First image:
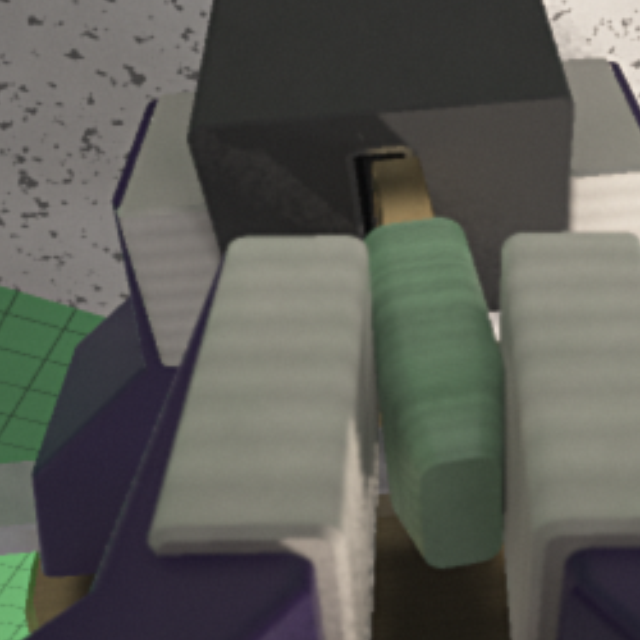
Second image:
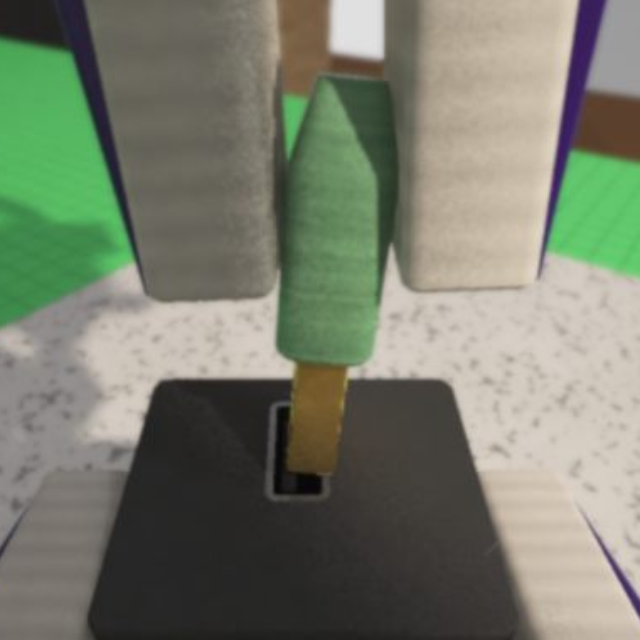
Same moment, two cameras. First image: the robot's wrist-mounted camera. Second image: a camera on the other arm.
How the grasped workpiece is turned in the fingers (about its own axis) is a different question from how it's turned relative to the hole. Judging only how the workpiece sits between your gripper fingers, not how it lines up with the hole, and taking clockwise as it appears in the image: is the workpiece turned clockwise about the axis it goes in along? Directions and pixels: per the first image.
No
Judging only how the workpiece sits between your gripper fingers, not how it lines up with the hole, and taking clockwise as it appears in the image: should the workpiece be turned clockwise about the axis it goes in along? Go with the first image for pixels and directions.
Yes
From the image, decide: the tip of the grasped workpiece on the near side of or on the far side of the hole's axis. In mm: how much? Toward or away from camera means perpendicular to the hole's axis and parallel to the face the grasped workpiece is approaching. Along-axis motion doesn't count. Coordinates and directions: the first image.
Far side, 0.2 mm
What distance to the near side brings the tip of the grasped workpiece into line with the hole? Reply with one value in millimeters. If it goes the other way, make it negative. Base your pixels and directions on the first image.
0.2
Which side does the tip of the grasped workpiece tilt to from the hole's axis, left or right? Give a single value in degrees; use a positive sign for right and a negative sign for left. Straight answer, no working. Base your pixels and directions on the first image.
-5
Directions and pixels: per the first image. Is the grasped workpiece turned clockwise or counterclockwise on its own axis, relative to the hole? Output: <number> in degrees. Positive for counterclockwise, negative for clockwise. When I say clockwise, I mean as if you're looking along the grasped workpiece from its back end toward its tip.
-1
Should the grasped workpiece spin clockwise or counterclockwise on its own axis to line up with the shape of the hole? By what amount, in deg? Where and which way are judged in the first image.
Counterclockwise, 1 degree
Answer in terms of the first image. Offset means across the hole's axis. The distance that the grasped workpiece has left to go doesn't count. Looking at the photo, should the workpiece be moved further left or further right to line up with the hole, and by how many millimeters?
Further left, 1.3 mm
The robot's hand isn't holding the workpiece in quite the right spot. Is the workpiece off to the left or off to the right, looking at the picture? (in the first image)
It's off to the right.
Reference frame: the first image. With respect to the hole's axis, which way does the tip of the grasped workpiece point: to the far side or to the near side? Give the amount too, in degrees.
Far side, 13 degrees
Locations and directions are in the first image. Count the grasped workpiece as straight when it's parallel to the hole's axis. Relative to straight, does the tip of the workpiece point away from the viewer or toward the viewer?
away
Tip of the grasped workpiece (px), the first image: (399, 211)
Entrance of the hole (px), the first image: (384, 199)
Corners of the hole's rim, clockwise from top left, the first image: (353, 155), (405, 150), (413, 239), (365, 243)
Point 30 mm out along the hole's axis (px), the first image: (400, 515)
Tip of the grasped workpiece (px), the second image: (310, 438)
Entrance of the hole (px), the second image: (297, 447)
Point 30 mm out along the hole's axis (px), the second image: (295, 157)
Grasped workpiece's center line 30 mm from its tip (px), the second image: (346, 117)
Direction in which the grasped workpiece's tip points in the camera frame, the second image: [-0.09, 0.89, 0.46]
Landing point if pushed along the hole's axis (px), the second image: (310, 449)
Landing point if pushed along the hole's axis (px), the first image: (398, 199)
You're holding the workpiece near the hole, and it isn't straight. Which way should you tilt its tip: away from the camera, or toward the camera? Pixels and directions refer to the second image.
away
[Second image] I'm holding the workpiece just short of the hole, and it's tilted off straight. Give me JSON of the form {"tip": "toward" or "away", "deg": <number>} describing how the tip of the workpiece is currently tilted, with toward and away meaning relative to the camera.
{"tip": "toward", "deg": 13}
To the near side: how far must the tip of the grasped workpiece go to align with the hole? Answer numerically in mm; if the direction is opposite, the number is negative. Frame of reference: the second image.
-0.2
